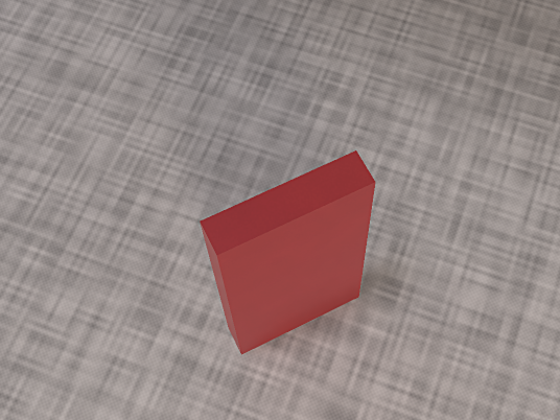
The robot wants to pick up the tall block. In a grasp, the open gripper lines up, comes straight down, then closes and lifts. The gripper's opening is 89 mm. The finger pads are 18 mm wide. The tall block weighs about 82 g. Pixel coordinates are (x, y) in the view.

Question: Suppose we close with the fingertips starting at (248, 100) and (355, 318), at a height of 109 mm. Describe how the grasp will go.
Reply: It's held firmly, and lifts cleanly.
